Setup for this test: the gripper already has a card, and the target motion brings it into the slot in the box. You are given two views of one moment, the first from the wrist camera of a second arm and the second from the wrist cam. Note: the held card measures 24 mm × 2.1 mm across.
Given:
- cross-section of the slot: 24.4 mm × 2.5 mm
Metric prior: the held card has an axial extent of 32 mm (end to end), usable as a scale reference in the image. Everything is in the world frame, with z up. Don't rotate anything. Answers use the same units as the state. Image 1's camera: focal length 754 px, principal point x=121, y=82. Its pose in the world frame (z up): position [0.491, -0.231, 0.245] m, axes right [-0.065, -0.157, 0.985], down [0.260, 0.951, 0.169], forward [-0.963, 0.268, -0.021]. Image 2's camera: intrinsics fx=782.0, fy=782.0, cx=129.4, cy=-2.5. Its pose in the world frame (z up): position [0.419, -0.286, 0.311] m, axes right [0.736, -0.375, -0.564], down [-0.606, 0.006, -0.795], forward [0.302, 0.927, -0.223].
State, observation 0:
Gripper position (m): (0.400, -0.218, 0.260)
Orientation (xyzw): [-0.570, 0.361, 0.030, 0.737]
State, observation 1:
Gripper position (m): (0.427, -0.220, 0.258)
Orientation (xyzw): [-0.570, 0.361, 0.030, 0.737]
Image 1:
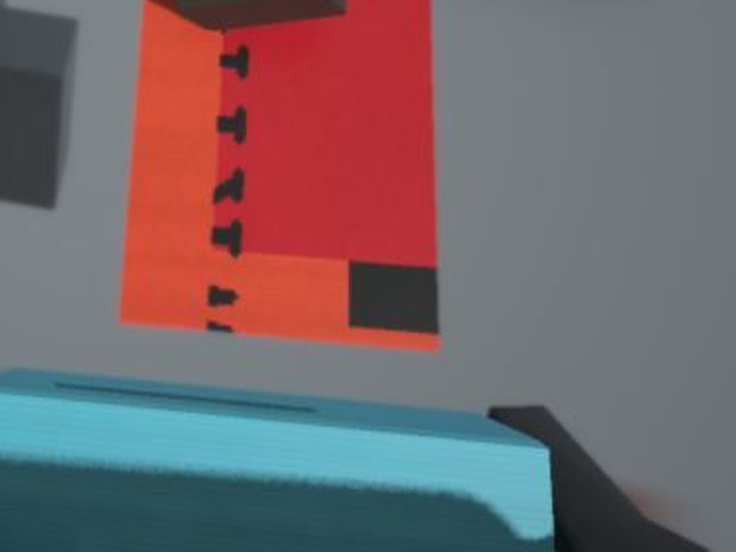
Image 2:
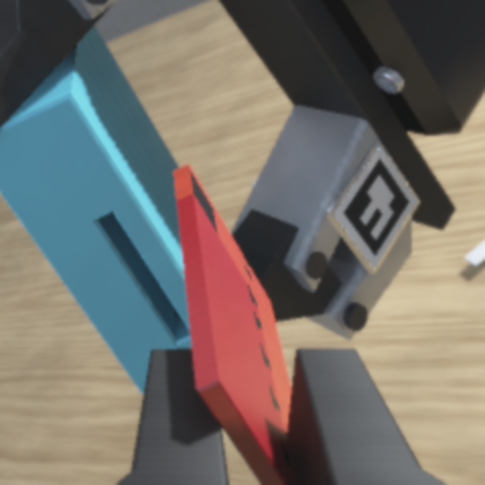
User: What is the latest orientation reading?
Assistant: [-0.570, 0.361, 0.030, 0.737]
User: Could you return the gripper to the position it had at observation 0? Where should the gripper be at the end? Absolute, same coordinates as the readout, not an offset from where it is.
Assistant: (0.400, -0.218, 0.260)
